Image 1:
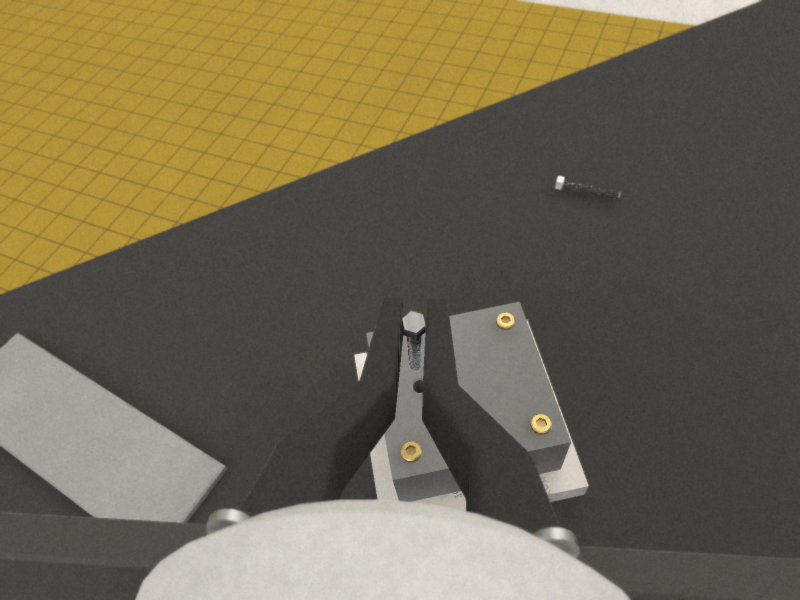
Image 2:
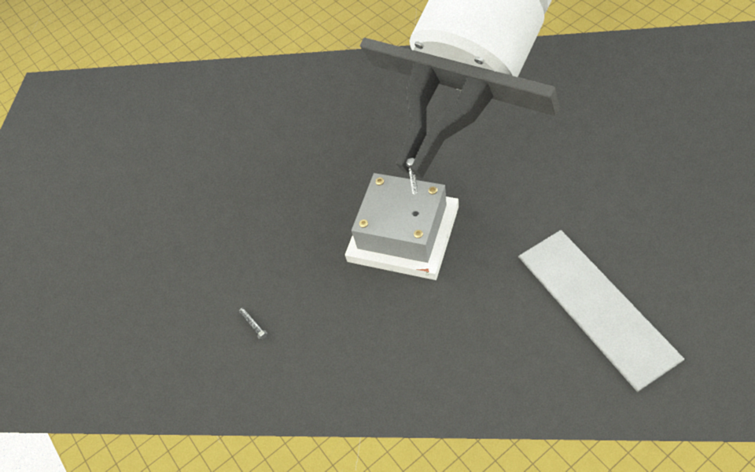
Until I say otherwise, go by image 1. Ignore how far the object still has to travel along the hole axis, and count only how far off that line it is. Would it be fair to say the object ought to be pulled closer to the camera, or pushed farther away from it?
pushed

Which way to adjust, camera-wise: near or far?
Far.

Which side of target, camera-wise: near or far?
Near.

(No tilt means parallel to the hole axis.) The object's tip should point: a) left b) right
b

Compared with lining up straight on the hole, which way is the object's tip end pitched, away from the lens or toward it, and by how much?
Away from the lens, 7°
